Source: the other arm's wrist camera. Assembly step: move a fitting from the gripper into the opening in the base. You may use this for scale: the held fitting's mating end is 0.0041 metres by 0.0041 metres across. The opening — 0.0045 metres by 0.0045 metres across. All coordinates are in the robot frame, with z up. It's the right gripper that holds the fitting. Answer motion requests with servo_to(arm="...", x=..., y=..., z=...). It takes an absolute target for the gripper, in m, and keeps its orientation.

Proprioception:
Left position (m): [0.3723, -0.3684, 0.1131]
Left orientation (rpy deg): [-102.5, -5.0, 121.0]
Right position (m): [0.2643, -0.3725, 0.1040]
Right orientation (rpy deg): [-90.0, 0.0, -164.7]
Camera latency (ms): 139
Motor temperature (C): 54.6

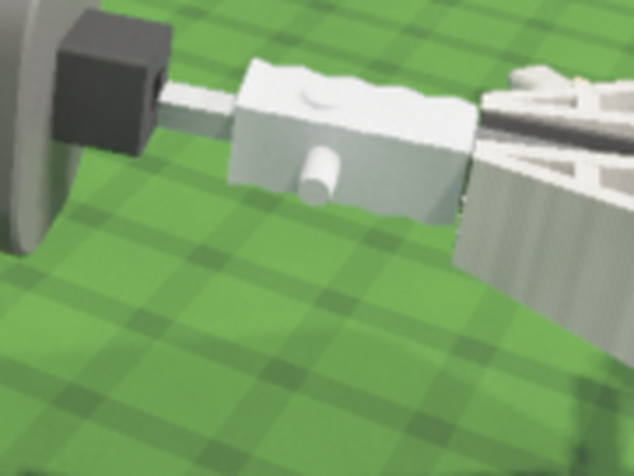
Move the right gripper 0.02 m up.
servo_to(arm="right", x=0.2643, y=-0.3725, z=0.1240)
